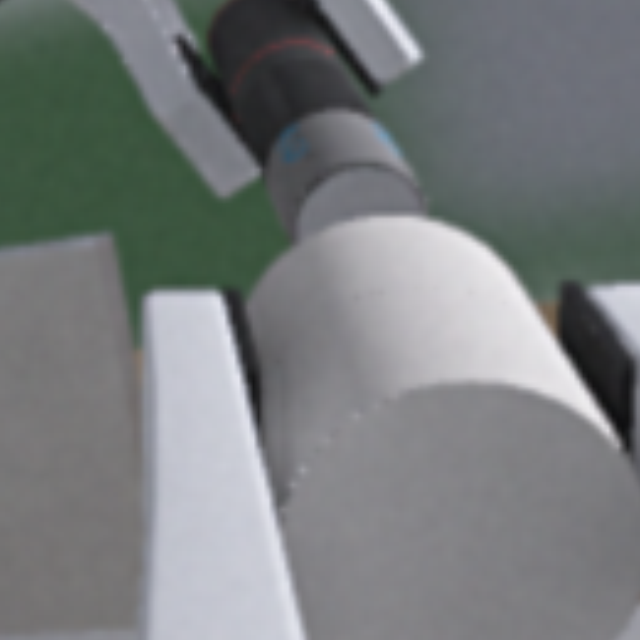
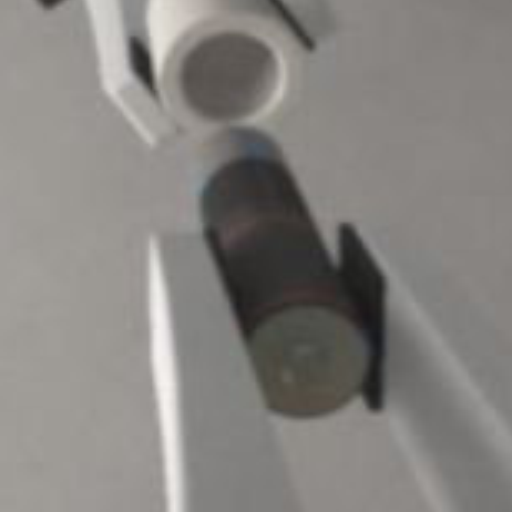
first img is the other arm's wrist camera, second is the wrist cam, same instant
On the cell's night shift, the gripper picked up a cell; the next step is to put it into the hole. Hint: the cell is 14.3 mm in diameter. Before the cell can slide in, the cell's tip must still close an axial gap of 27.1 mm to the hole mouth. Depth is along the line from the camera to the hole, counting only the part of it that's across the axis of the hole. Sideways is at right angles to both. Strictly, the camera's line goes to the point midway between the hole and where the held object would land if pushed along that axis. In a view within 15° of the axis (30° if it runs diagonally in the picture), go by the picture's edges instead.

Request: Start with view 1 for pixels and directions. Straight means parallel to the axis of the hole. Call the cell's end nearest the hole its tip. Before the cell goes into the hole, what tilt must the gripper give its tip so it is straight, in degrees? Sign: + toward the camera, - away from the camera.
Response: +7°
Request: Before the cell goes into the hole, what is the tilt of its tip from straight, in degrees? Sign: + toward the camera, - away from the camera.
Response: -7°
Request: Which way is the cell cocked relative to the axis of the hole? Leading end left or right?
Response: Right
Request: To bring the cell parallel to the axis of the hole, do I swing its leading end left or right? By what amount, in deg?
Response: 2° left
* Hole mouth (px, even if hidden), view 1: (383, 355)
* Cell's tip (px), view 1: (360, 225)
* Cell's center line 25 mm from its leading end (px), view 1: (304, 119)
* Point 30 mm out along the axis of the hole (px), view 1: (325, 216)
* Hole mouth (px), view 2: (231, 78)
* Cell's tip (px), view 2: (237, 169)
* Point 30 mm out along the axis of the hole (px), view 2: (258, 170)
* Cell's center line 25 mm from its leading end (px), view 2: (265, 248)
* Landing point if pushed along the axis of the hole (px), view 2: (216, 87)
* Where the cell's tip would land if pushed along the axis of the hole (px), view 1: (418, 353)
